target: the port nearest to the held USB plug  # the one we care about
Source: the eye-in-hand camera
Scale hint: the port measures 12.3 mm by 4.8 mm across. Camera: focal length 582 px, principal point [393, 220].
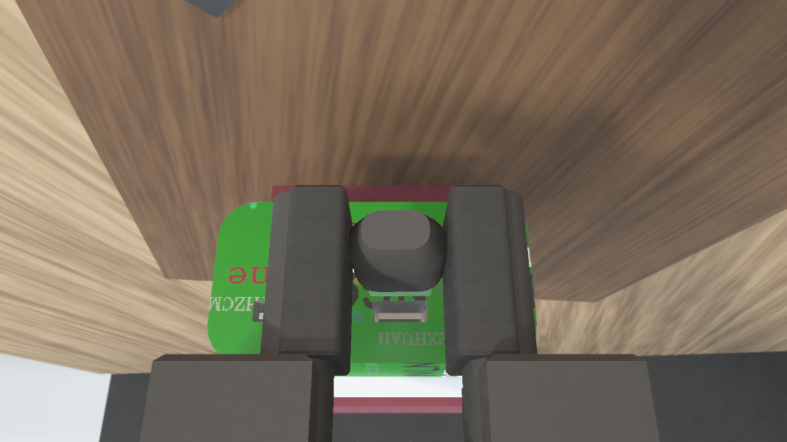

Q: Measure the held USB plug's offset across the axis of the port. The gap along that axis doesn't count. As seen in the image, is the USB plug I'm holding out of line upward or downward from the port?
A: upward

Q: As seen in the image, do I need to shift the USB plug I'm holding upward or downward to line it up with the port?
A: downward

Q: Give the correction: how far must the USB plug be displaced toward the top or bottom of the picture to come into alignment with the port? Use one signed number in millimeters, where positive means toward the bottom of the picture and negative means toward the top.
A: +0.8 mm

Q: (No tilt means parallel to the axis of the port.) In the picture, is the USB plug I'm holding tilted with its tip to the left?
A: No

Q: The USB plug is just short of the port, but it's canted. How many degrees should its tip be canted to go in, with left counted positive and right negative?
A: +2°

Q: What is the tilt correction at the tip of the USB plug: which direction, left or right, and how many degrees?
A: Left, 2°
